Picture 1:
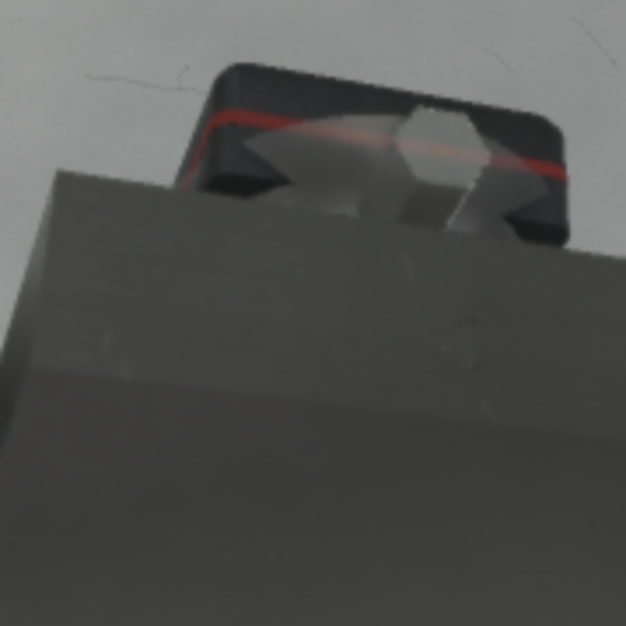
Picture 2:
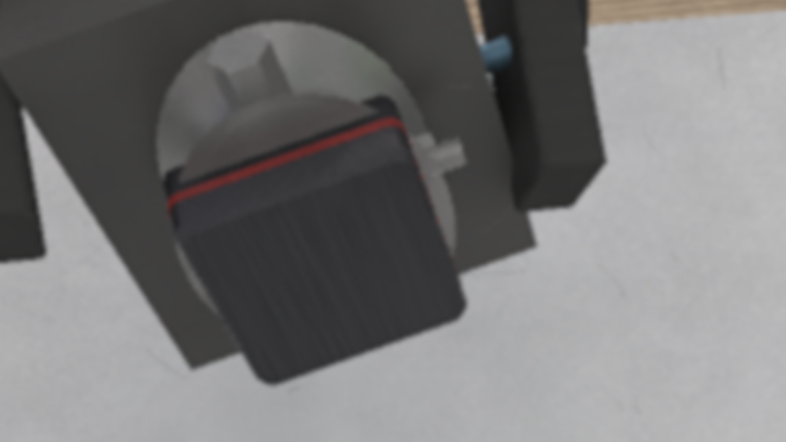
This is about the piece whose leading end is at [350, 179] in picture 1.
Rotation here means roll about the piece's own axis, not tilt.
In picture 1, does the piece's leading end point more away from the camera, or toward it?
Away

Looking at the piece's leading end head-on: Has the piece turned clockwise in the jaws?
No

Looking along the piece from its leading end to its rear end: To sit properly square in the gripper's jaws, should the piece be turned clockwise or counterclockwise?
Clockwise
